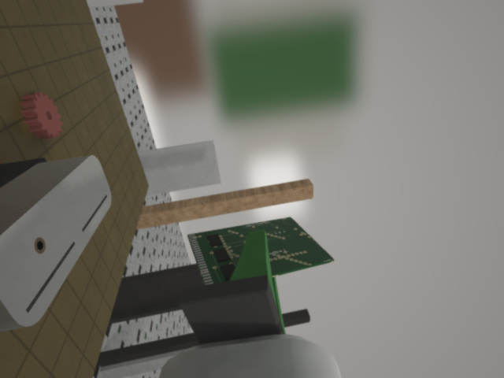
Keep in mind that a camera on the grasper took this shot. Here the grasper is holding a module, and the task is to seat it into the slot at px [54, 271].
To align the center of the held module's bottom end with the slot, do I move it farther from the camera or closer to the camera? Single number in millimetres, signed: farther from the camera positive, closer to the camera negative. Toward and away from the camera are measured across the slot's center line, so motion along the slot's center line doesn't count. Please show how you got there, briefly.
Leading end at (195, 260), slot at (54, 271)
Gap along the axis ≈ 66.4 mm
Pushed straight in, it lands at (61, 285)
Its miss has a component of 6.0 px farther from the camera
Scale that way ≈ 1.28 px/mm
Offset = 6.0 / 1.28 = 4.7 mm
So: -4.7
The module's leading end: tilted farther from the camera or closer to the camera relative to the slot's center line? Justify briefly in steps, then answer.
If it were straight, the module would be seen about 82° from end-on
It's seen about 98° from end-on
Its tail end leans 98 - 82 = 16° farther from the camera, so its leading end points closer to the camera
So: closer
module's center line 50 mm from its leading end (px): (282, 242)
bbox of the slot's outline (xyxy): [25, 241, 75, 313]
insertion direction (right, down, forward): [-0.98, 0.17, -0.09]
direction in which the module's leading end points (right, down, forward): [-0.93, 0.12, -0.36]
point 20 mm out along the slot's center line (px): (97, 263)
